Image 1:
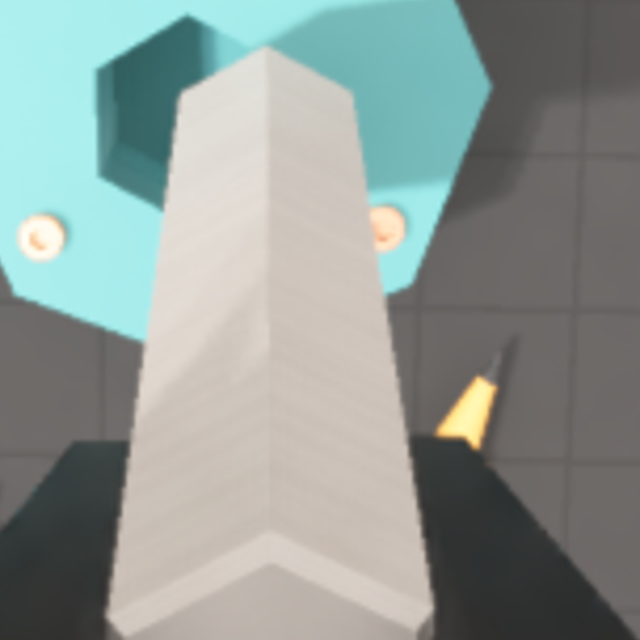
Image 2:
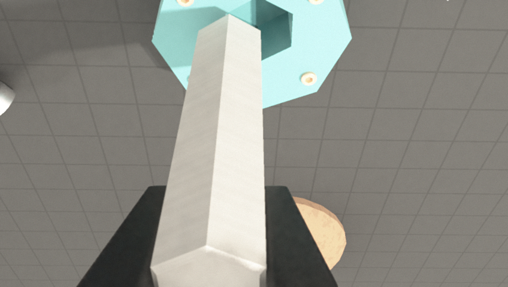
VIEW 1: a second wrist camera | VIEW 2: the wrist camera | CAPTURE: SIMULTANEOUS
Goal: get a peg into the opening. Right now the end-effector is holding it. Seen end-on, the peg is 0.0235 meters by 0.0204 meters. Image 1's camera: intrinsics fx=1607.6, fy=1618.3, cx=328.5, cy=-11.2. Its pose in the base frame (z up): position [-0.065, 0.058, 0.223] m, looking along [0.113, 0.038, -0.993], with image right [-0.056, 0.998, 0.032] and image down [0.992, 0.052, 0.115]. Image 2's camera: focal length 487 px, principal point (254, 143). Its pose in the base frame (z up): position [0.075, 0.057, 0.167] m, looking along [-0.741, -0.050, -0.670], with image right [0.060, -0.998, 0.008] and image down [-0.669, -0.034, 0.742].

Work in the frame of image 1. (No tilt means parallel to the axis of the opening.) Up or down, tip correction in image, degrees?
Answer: Down 10°
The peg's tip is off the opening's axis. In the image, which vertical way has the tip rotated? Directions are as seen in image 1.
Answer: Up
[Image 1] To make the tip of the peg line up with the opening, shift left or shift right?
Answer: left
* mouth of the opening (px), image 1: (190, 121)
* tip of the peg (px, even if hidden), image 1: (266, 135)
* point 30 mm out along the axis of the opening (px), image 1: (175, 176)
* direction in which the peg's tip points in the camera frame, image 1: [-0.04, -0.28, 0.96]
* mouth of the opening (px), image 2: (258, 31)
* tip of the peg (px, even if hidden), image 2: (230, 45)
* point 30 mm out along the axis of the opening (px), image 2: (259, 88)
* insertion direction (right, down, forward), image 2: [-0.01, -0.74, 0.67]
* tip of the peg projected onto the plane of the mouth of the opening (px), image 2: (230, 30)
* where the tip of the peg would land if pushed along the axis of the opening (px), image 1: (267, 122)
